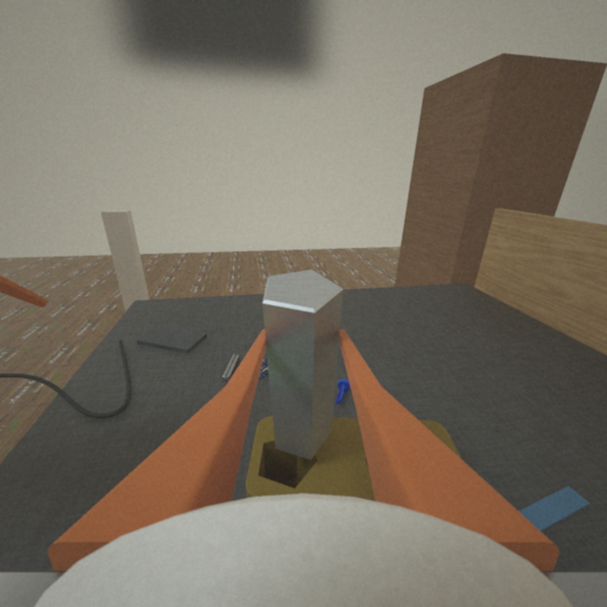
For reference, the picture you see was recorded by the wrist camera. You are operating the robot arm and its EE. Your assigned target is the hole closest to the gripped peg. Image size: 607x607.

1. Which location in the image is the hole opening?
(286, 459)
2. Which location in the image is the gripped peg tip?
(301, 432)
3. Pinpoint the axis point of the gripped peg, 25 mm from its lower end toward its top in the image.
(301, 409)
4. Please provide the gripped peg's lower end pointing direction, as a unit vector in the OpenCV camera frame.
[0.00, 0.84, 0.55]
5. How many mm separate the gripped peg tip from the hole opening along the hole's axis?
10.0 mm
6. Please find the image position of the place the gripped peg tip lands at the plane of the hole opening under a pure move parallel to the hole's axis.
(301, 443)
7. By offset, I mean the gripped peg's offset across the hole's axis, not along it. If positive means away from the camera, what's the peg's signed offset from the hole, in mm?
+12.5 mm
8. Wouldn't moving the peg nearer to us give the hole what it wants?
Yes
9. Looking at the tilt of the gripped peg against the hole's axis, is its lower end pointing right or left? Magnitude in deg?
1° right
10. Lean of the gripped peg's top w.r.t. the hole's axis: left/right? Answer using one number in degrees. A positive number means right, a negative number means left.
-1
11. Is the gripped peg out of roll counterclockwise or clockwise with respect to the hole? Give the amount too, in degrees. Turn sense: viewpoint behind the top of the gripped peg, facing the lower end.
1° counterclockwise
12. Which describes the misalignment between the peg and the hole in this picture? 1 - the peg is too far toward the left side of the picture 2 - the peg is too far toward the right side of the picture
2
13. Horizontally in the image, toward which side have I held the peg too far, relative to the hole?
The right.
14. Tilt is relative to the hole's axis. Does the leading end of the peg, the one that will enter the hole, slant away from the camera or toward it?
away
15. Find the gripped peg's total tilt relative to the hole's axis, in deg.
9
